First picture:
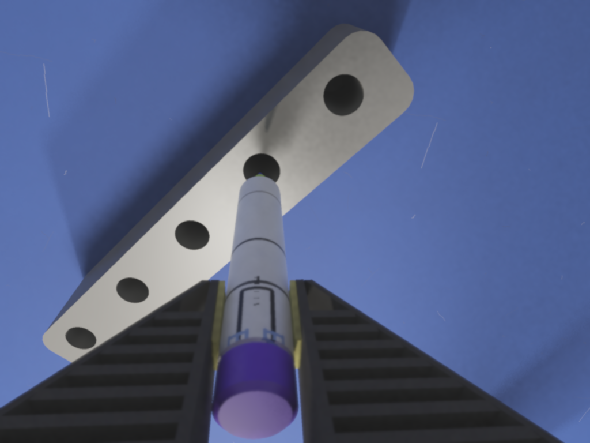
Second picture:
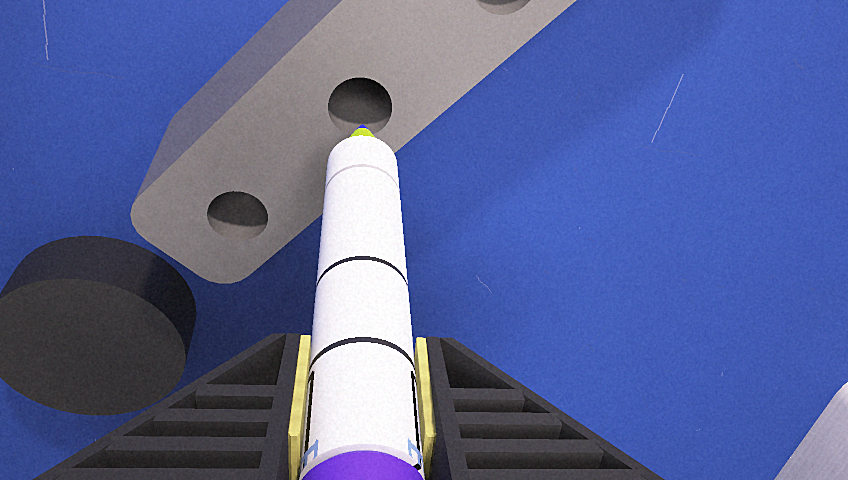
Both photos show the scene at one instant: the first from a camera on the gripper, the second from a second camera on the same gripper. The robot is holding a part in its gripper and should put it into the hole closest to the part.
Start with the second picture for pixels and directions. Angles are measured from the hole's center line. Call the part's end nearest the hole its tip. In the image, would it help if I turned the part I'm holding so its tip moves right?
No

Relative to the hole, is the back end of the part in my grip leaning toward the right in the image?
No

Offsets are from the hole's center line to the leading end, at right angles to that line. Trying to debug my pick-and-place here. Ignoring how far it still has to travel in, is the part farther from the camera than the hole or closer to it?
Farther

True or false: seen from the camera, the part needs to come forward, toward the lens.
True

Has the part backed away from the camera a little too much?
Yes
